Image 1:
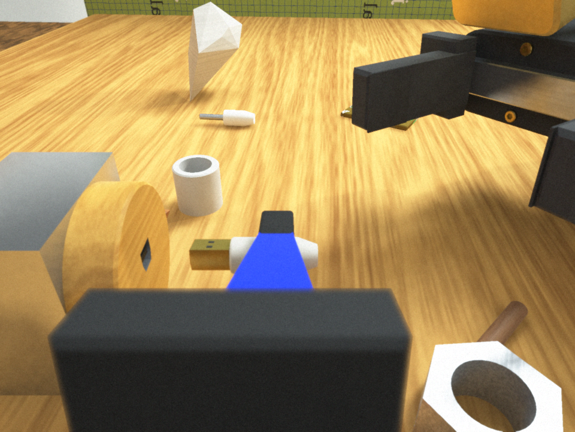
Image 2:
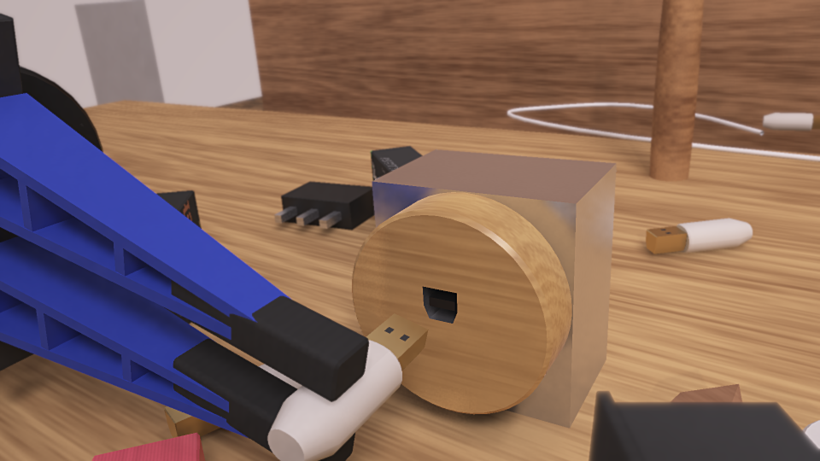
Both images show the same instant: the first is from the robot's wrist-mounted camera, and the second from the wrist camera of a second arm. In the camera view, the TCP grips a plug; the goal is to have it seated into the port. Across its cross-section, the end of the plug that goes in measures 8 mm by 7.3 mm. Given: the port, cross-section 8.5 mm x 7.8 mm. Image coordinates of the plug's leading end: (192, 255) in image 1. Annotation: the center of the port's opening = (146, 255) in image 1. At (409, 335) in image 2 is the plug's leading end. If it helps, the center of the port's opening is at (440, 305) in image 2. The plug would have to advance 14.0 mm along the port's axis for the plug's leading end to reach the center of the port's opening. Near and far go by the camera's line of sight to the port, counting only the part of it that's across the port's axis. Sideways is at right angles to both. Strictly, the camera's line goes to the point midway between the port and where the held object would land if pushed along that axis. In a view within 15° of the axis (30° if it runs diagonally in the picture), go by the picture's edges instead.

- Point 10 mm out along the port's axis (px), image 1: (179, 255)
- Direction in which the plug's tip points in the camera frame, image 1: [-1.00, 0.00, 0.00]
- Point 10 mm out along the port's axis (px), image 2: (417, 326)
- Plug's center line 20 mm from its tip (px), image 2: (352, 387)
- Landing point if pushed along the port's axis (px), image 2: (441, 305)
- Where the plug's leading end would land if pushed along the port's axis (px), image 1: (146, 255)

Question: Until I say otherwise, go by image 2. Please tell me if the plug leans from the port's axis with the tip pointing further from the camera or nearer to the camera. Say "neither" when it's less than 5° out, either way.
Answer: neither

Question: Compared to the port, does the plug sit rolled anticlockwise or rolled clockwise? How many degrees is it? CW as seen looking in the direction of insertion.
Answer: 14° clockwise
